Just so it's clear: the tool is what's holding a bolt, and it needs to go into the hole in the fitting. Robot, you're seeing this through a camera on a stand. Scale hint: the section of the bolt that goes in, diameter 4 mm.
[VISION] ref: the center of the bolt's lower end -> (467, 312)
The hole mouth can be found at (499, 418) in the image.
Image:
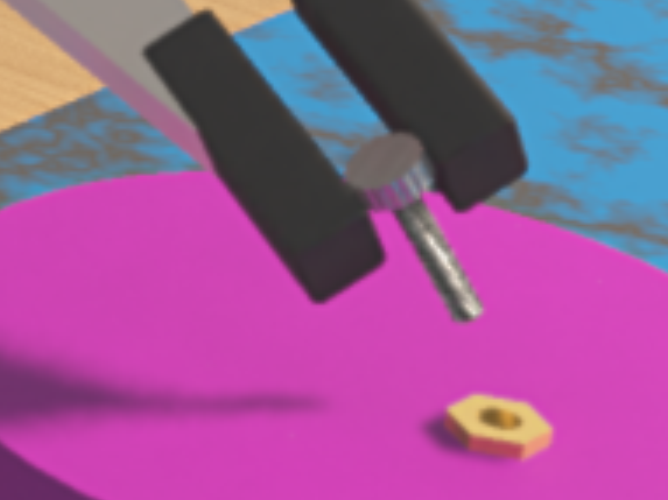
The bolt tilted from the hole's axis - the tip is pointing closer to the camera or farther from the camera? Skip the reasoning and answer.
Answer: Farther
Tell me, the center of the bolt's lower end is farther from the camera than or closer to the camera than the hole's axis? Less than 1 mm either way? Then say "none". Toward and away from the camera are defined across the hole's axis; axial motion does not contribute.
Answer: Farther
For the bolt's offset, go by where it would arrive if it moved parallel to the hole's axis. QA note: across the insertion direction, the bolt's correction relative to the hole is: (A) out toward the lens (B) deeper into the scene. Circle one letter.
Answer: A
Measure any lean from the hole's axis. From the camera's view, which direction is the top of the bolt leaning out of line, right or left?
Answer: Left
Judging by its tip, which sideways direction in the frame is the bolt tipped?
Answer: Right
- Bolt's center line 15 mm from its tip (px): (416, 221)
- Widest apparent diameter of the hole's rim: 48 px
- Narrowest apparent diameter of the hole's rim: 20 px
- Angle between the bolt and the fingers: 63°
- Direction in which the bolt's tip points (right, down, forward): [0.51, 0.75, 0.41]
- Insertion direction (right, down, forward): [-0.05, 0.94, 0.34]
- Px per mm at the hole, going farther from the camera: 3.8
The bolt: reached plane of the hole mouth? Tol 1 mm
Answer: No
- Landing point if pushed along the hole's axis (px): (456, 381)
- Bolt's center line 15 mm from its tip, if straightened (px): (486, 196)
